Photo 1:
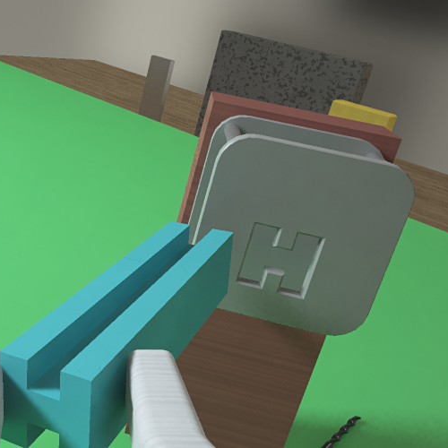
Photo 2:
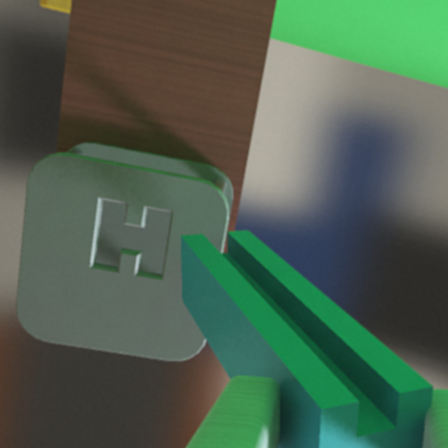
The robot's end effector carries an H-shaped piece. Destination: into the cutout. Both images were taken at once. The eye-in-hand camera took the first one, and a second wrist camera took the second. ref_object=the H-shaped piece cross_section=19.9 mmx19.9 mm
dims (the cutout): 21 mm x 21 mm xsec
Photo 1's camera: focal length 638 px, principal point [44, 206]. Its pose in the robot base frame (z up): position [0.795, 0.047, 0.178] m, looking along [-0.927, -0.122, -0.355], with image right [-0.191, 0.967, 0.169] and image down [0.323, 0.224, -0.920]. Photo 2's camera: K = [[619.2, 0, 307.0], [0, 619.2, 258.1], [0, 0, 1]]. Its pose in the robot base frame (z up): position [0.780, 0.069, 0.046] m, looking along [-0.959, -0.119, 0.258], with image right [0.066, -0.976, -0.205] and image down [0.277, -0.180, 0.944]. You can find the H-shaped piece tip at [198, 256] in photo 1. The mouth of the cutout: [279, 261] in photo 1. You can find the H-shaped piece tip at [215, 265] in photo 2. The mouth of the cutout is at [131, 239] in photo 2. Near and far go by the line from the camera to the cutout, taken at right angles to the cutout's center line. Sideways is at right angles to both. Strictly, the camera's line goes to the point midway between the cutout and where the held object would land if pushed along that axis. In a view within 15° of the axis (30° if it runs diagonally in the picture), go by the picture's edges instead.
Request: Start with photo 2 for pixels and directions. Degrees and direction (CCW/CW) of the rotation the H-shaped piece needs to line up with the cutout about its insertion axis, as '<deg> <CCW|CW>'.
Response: 10 CW

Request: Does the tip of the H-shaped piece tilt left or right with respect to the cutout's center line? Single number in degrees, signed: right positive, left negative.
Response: -18
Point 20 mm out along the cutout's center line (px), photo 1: [288, 288]
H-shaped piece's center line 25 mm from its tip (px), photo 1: [171, 284]
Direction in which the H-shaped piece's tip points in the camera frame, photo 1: [0.51, -0.24, 0.82]
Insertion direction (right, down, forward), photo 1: [0.20, -0.32, 0.93]
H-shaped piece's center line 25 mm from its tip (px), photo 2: [241, 295]
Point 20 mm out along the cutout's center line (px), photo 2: [117, 257]
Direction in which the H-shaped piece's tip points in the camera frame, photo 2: [-0.40, -0.30, 0.87]
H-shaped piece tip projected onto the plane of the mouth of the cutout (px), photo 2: [217, 254]
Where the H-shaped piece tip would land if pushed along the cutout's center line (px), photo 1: [197, 242]

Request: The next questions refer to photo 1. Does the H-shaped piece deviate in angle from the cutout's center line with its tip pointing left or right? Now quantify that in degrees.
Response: 18° right

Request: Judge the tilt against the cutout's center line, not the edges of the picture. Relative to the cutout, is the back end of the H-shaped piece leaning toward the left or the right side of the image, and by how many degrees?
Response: Toward the left side, 18 degrees
